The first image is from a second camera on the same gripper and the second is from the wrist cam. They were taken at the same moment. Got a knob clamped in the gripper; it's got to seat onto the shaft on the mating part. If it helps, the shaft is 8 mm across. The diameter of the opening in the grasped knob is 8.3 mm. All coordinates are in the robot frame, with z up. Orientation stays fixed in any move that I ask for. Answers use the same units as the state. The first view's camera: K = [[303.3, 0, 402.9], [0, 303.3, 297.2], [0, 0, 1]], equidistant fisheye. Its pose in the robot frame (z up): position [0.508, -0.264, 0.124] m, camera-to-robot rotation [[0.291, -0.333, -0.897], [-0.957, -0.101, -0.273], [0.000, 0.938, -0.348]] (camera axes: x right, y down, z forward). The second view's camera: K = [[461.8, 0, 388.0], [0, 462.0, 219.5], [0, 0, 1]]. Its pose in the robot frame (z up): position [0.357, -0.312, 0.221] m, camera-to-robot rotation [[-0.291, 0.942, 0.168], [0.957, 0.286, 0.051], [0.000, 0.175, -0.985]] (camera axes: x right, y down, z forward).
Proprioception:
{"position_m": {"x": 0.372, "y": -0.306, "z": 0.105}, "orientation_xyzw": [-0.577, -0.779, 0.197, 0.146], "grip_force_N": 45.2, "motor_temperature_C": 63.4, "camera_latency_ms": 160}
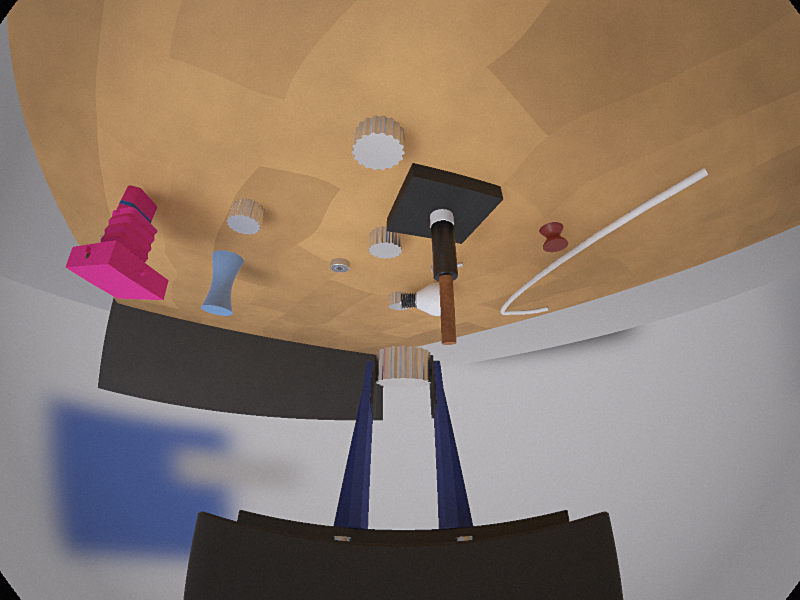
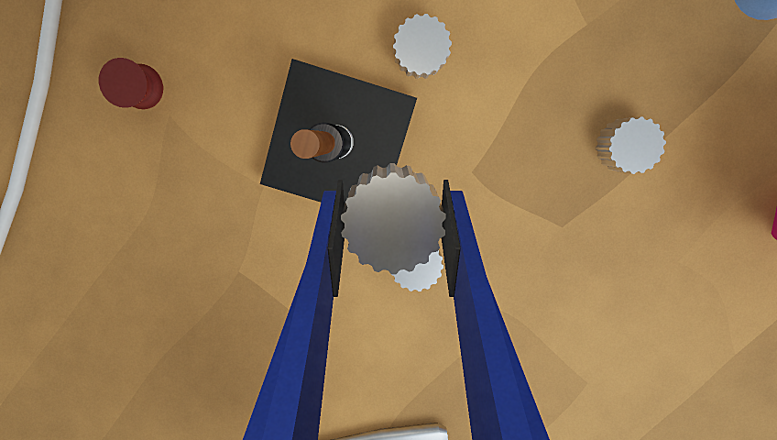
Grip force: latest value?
45.2 N
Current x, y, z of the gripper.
{"x": 0.372, "y": -0.306, "z": 0.105}
